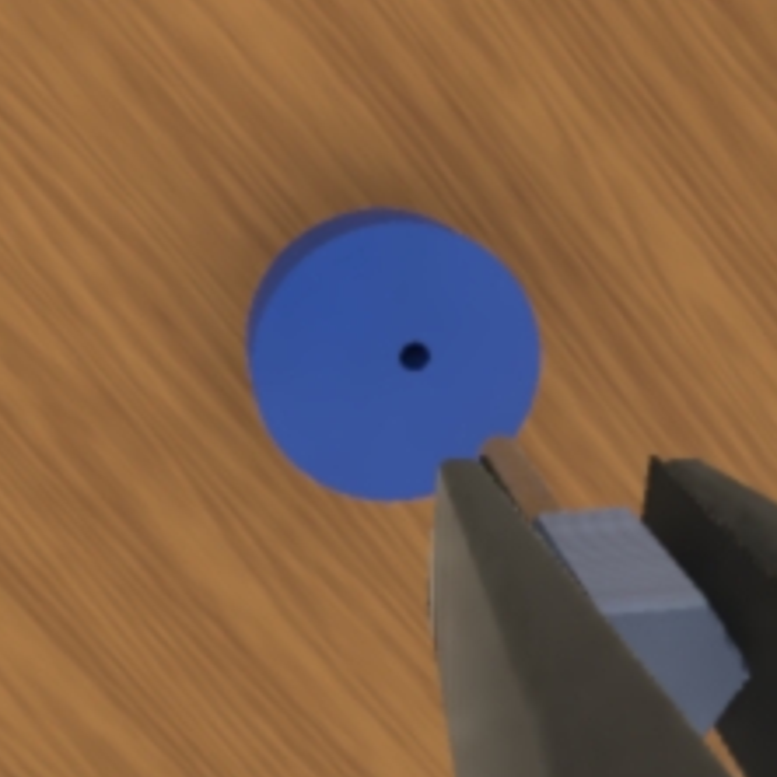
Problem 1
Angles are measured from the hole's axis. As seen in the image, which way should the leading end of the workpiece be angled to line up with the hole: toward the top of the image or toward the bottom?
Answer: bottom
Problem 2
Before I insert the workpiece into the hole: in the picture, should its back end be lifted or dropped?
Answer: Lifted
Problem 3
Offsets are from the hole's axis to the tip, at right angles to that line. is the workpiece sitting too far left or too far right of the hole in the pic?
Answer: too far left
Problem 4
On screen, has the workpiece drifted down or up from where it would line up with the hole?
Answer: Up
